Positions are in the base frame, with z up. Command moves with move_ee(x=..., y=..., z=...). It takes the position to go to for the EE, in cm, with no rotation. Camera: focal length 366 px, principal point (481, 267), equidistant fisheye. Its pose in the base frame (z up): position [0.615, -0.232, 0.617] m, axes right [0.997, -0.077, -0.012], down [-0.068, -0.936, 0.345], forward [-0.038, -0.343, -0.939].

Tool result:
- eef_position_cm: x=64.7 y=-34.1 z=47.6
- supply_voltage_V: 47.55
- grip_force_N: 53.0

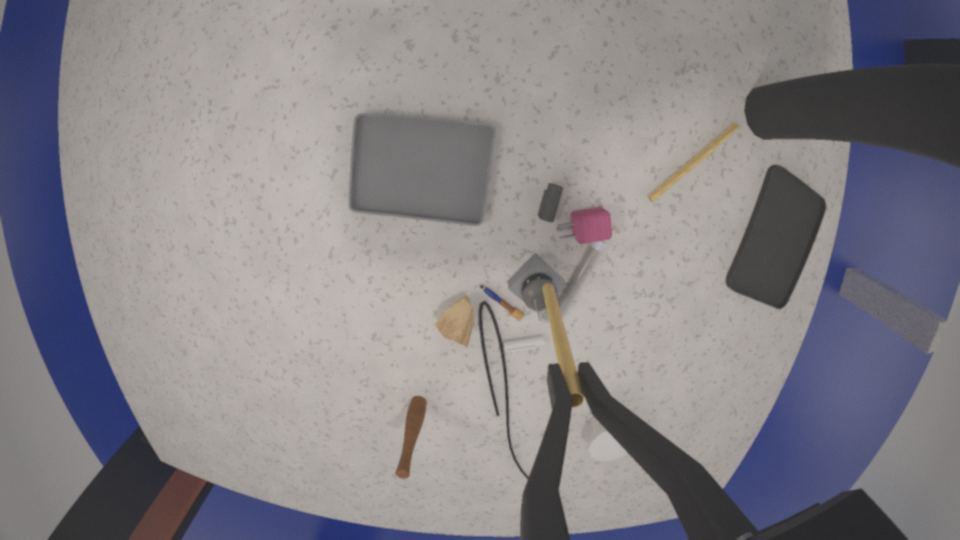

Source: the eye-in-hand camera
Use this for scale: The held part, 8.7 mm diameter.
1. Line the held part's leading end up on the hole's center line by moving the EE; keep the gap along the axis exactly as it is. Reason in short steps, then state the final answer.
Now at x=64.7 y=-34.1 z=47.6
Move by x=0.2 y=-3.5 z=0.0
x: 64.7 + 0.2 = 64.9
y: -34.1 - 3.5 = -37.6
z: 47.6 + 0.0 = 47.6
So: move_ee(x=64.9, y=-37.6, z=47.6)

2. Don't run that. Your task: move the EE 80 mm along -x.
move_ee(x=56.7, y=-34.1, z=47.6)
